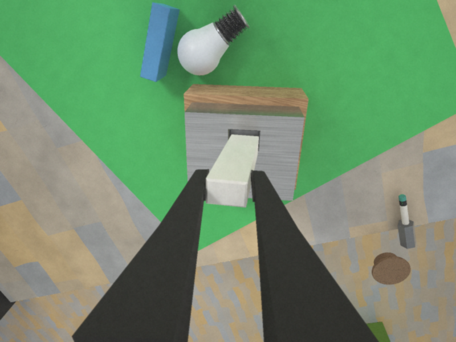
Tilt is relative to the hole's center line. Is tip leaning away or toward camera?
away
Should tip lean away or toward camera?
toward
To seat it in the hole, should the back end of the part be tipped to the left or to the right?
right
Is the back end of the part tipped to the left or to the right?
left
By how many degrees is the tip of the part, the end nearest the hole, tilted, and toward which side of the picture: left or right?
5° to the right
